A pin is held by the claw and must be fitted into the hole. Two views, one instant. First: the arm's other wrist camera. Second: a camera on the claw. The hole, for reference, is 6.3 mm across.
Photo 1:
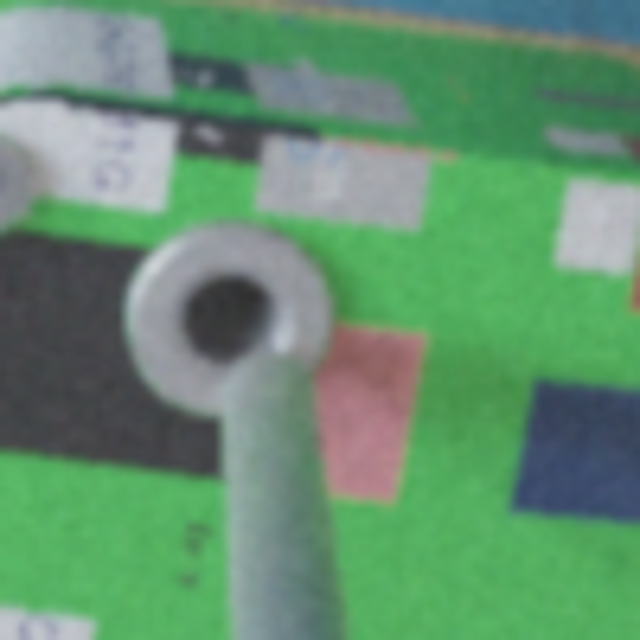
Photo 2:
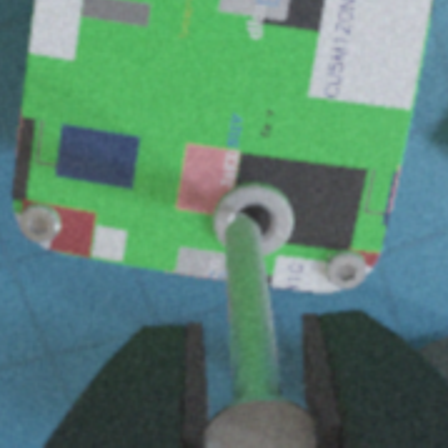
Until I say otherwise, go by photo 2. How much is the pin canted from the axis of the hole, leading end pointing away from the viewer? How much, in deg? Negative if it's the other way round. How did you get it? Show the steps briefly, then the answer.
Leading end at (240,215)
50 mm back along its center line: (254,366)
If it were straight, that would be at (238,377)
The difference has a component of 10.2 px toward the viewer
At about 6.96 px/mm, that's 10.2 / 6.96 = 1.5 mm
Its rear end leans asin(1.5 / 50) = 2° that way, so its leading end points away from the viewer
Answer: 2
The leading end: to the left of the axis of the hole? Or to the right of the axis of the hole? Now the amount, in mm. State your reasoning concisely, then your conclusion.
Leading end at (240,215), hole at (252,223)
Gap along the axis ≈ 0.2 mm
Pushed straight in, it lands at (240,214)
Its miss has a component of 12.4 px to the left
Scale that way ≈ 6.18 px/mm
Offset = 12.4 / 6.18 = 2.0 mm
Answer: 2.0 mm left
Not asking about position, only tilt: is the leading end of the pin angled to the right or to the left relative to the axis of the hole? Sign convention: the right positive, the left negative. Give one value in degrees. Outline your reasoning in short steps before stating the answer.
Leading end at (240,215)
50 mm back along its center line: (254,366)
If it were straight, that would be at (238,377)
The difference has a component of 15.8 px to the right
At about 8.52 px/mm, that's 15.8 / 8.52 = 1.9 mm
Its rear end leans asin(1.9 / 50) = 2° that way, so its leading end points to the left
Answer: -2
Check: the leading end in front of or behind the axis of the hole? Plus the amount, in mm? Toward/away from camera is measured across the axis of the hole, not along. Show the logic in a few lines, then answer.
Photo 2: leading end at (240,215), hole at (252,223)
Photo 1: leading end at (263,348), hole at (231,324)
Let g be the gap along the axis, d the offset away from photo 2's camera, and s the offset to the right in photo 2
s ≈ -2.0 mm
In photo 2 it looks -1.5 mm out along the axis: 0.4 g + 0.92 d + 0.01 s = -1.5
In photo 1 it looks 1.9 mm out along the axis: 0.31 g - 0.94 d - 0.16 s = 1.9
Solving: g = 0.1 mm, d = -1.6 mm
Answer: 1.6 mm in front
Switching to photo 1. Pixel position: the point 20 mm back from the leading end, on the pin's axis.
(275,468)
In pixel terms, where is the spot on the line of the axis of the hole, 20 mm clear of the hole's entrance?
(252,431)
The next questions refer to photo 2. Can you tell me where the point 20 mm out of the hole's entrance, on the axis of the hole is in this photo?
(253,278)
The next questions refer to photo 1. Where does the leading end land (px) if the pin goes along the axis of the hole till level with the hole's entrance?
(263,347)
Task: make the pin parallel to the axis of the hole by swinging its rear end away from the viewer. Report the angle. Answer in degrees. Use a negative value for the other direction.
-1
